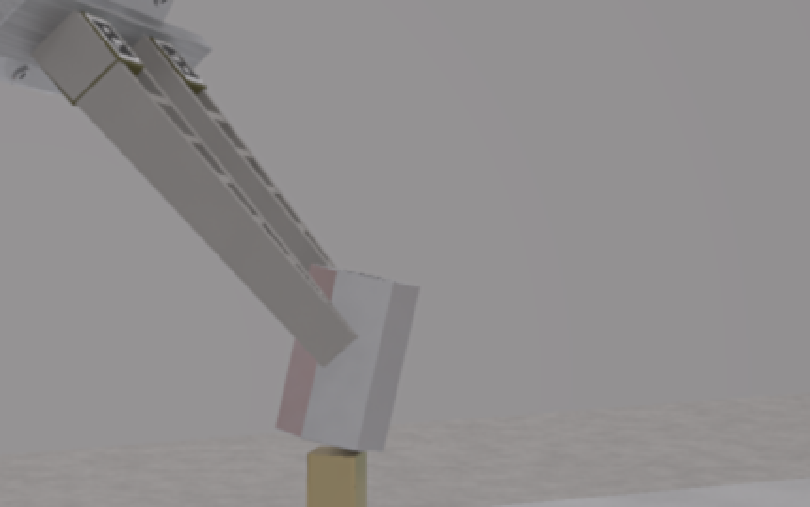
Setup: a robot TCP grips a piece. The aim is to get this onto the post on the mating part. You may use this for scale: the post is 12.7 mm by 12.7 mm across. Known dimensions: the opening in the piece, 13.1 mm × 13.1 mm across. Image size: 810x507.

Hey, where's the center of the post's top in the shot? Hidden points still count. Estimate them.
(337, 451)
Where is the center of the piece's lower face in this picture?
(329, 440)
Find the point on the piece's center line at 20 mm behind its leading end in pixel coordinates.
(345, 363)
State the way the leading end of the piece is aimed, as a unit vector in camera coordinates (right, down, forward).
[-0.20, 0.97, 0.09]
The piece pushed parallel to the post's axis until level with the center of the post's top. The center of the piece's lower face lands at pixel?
(328, 451)
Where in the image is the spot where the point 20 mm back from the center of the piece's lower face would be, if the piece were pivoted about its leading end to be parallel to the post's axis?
(329, 362)
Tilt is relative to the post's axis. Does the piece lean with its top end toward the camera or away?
away
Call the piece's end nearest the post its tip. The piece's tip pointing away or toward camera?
toward
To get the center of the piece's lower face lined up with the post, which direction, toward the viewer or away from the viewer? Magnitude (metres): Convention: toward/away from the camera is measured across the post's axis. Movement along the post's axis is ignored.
Unclear from this view: somewhere between 0.0010 m toward and 0.0110 m away. A closer look or another angle would help.
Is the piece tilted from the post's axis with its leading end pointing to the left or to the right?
Left
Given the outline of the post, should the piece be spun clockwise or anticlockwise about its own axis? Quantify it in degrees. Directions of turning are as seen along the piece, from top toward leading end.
14.2° anticlockwise
